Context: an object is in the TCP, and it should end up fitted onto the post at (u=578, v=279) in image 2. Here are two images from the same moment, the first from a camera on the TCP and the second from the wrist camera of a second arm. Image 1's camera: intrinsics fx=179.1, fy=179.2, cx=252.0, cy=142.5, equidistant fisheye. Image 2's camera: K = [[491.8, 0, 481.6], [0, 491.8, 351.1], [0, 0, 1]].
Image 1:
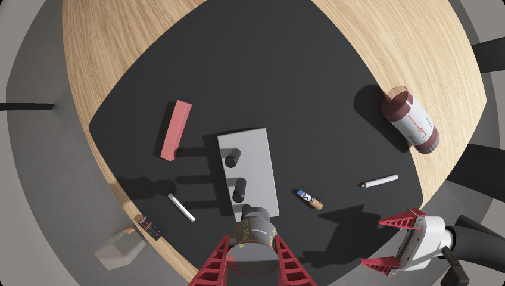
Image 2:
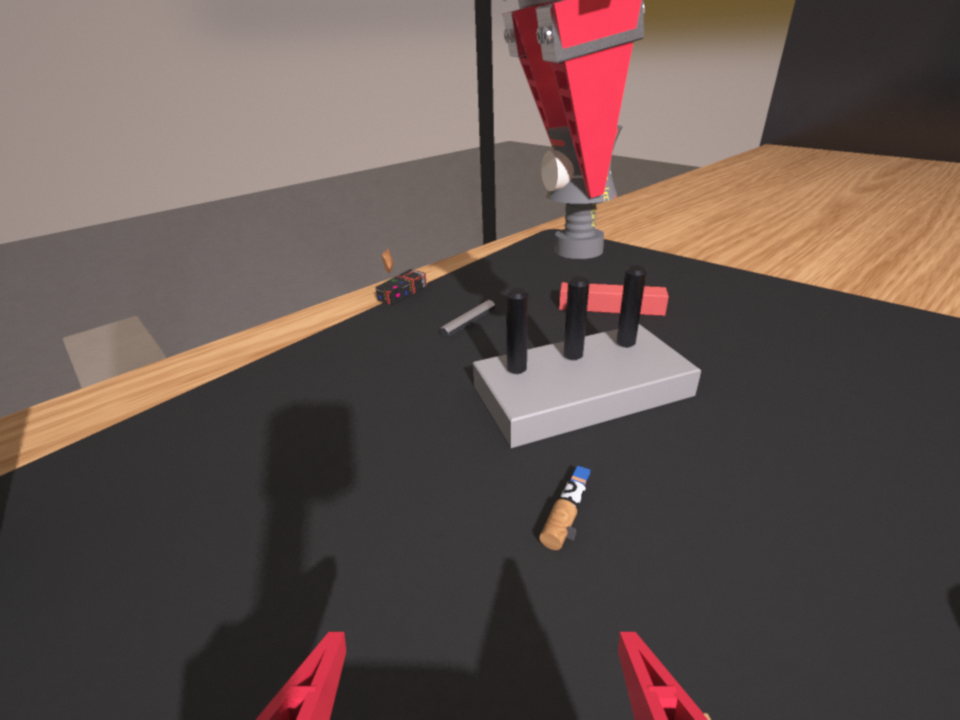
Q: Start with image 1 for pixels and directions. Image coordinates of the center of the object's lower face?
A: (257, 217)
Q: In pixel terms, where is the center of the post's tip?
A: (238, 198)
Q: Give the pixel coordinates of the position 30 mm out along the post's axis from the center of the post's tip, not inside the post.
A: (234, 212)
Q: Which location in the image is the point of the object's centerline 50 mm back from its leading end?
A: (253, 255)
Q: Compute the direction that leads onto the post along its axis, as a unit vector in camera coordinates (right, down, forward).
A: [0.01, -0.12, 0.99]
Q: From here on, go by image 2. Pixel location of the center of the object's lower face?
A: (578, 251)
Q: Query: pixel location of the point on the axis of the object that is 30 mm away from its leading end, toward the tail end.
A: (581, 189)
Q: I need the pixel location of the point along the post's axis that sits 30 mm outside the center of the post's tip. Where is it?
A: (582, 226)
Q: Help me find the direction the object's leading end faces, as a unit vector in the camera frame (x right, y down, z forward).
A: [0.05, 0.88, 0.48]
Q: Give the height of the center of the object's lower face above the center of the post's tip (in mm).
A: 24 mm
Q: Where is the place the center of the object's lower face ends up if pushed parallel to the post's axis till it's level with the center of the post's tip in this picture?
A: (575, 294)
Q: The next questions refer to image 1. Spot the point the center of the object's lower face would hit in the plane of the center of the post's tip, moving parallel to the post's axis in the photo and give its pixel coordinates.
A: (256, 206)
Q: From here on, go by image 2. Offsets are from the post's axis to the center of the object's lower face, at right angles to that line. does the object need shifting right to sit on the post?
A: yes
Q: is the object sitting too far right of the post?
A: no
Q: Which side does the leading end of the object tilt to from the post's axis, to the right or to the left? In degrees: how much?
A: Right, 1 degree
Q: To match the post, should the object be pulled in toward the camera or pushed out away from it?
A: Pushed out
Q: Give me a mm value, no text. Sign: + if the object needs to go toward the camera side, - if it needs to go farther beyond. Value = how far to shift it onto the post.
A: -21
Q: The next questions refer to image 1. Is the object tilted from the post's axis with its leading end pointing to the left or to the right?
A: Right
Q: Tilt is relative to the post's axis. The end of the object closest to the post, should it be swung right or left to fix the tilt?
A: It should be swung left.
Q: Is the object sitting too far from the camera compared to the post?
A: Yes
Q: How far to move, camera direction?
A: 7 mm toward the camera.
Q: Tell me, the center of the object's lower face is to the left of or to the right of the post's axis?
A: Right
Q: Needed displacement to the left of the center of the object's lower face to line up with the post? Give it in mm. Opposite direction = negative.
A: +19
